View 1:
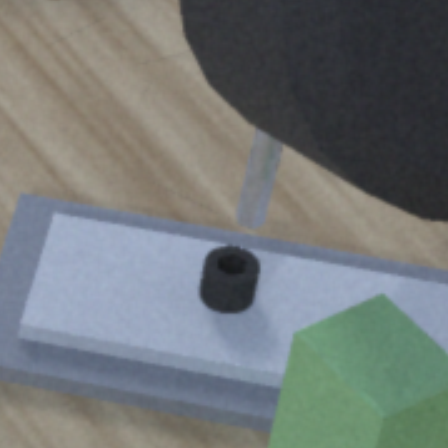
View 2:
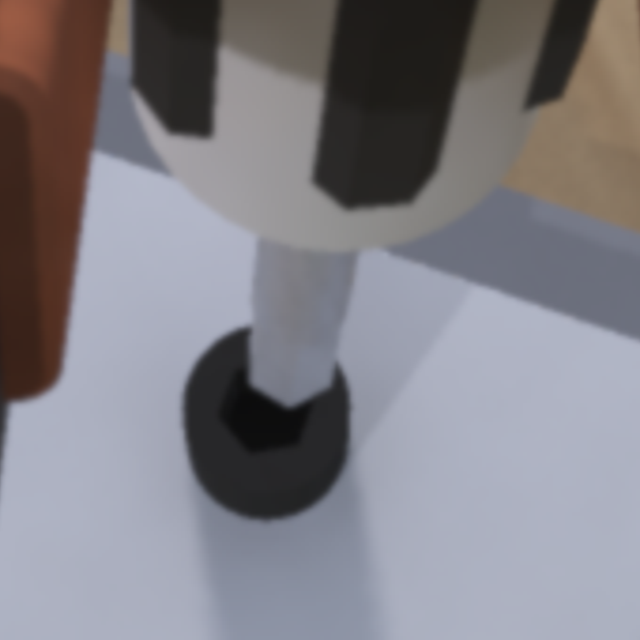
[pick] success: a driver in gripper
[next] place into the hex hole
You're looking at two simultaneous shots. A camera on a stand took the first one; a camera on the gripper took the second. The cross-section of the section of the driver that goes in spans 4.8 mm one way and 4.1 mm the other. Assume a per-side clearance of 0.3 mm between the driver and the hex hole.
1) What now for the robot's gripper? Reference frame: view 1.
Swing the driver's top 3 degrees toward the camera, pivoting on its tip. Turn it 19 degrees clockwise, as seen from its top. Move the driver 1.3 mm left. Then push it straight in.
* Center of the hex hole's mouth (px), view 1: [232, 264]
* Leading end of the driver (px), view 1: [249, 221]
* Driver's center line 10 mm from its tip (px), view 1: [261, 171]
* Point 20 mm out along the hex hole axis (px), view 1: [250, 169]
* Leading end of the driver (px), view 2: [290, 363]
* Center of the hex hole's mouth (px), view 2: [266, 406]
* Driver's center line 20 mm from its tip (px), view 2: [310, 227]
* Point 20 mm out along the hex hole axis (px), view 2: [261, 301]
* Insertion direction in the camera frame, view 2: [-0.01, 0.48, 0.88]
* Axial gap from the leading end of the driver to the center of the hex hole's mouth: 9.5 mm
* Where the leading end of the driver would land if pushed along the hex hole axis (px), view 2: [291, 410]
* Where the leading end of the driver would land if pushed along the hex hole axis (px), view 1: [240, 265]
